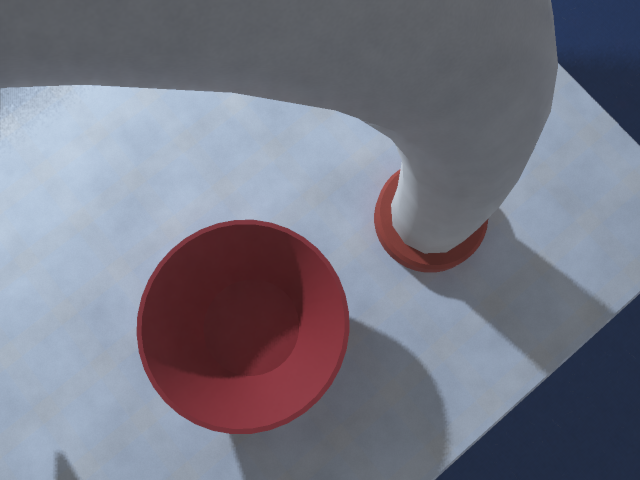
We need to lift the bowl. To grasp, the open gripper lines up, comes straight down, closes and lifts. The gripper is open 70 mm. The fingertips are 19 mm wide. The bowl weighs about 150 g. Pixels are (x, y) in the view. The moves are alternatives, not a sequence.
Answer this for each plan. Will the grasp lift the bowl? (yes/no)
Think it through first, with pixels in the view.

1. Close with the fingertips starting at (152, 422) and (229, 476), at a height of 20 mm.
Way in: clear.
Between the pads: nothing. They close 13 mm to the side of it.
Answer: no

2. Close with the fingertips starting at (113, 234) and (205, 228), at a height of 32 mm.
Way in: a finger hits the bowl at (206, 228).
Answer: no
